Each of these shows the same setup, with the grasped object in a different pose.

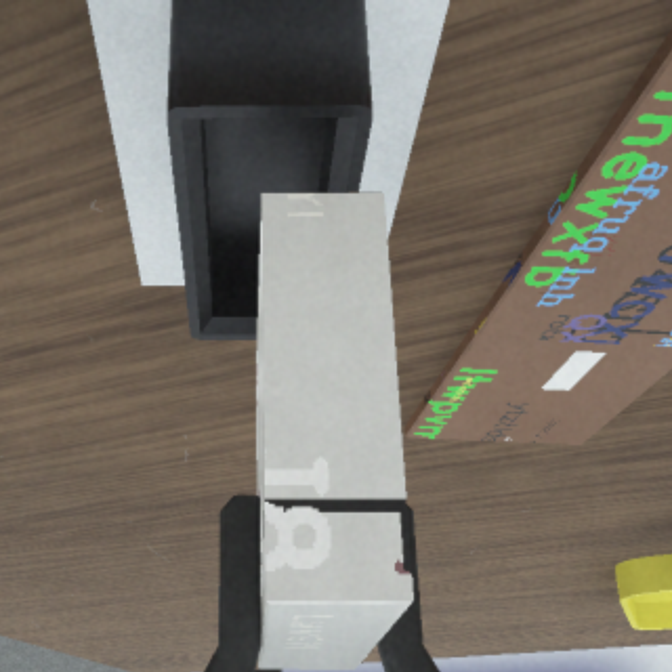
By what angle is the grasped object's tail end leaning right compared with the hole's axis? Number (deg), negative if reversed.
0
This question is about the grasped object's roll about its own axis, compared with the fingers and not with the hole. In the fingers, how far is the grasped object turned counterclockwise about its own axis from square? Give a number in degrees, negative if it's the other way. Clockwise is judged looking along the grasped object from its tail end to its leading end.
0
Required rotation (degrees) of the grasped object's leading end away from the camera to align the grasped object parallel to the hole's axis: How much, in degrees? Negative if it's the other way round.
0

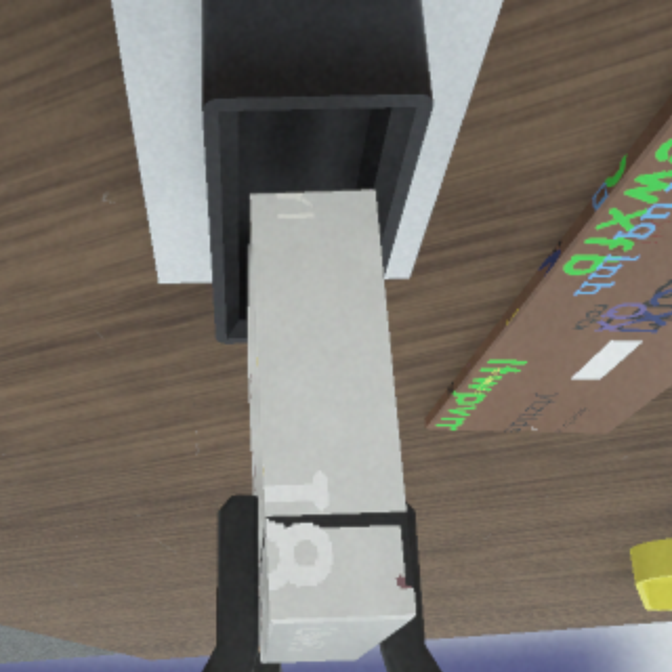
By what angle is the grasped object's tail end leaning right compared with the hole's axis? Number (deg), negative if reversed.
+1
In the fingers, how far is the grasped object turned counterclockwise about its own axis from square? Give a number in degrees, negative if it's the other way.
0
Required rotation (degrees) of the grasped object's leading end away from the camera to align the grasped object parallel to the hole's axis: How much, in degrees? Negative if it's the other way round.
+2

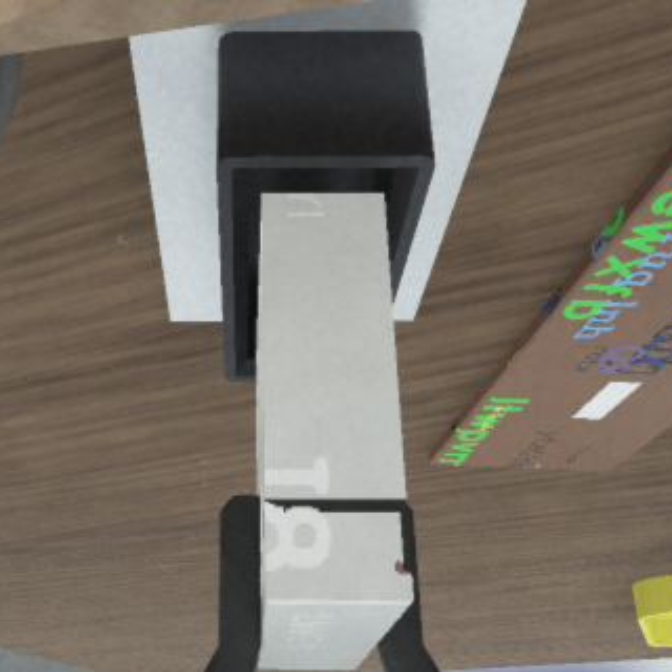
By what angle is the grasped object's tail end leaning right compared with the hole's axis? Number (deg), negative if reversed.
0
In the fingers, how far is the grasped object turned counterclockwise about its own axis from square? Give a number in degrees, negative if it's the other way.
0
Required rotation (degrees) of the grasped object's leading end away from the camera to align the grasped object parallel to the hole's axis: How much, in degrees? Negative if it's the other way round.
0

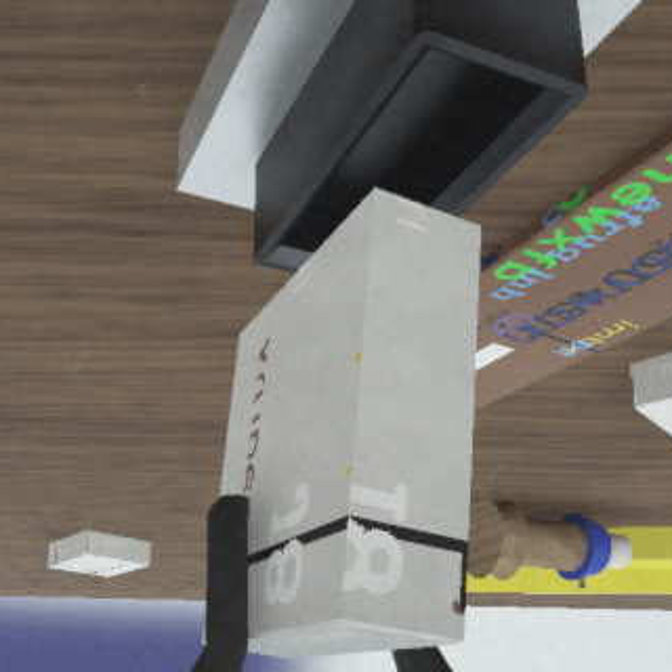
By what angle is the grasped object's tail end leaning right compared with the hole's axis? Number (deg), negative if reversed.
-5
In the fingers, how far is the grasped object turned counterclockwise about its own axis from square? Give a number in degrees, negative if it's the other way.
-22

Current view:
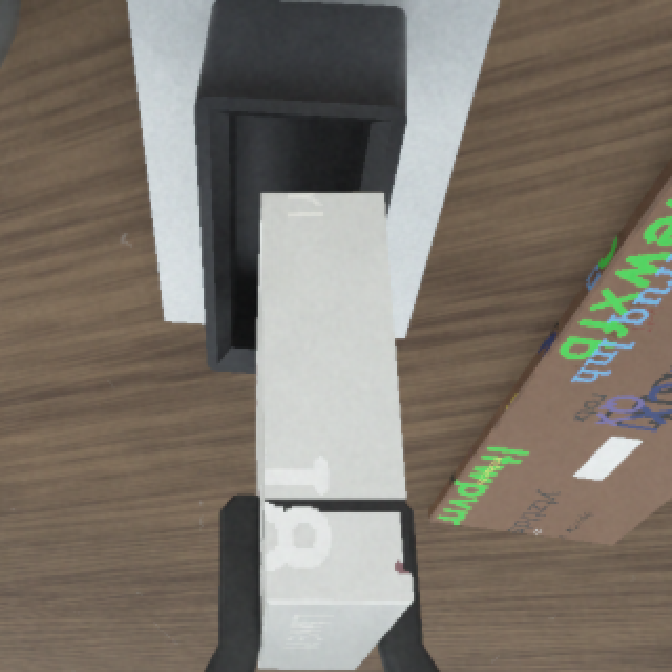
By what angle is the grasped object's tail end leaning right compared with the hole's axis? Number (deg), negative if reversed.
+5
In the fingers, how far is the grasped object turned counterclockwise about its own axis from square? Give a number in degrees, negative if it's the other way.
0
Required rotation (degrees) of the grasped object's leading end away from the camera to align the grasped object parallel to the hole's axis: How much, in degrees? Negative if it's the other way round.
+8

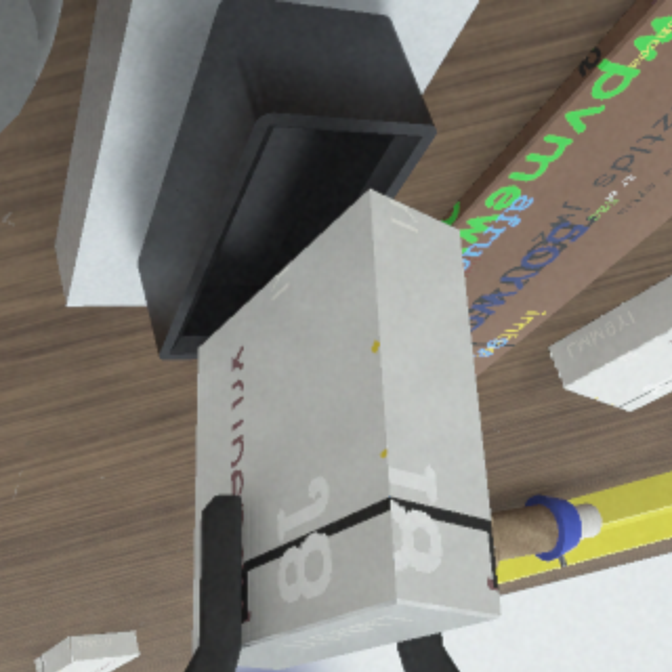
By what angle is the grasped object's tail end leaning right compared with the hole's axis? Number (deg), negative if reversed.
-13
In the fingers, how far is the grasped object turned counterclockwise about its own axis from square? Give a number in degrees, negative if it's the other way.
-31
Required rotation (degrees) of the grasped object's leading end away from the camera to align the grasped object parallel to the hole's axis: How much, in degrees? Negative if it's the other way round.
-4

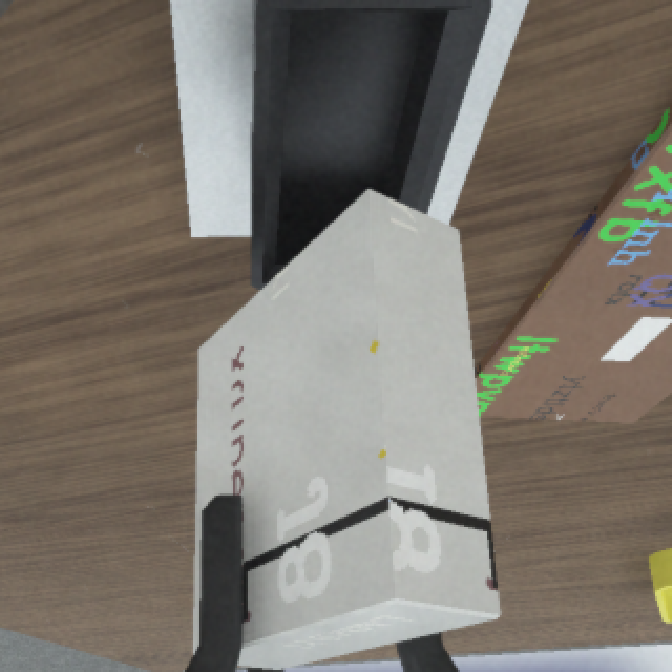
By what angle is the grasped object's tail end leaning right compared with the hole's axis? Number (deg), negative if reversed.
0
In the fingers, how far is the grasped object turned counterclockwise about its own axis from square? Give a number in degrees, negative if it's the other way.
-31
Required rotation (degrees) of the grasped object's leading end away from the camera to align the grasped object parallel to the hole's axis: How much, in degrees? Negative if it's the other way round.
0

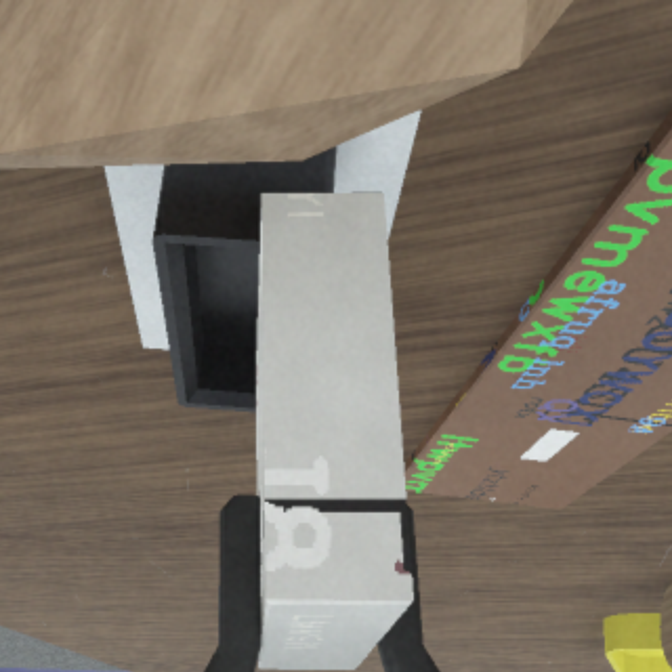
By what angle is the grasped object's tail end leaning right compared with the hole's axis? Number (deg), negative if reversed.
+5
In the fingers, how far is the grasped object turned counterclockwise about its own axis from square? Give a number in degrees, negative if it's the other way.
0
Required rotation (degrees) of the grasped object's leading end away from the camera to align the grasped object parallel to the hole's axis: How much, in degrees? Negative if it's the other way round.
0
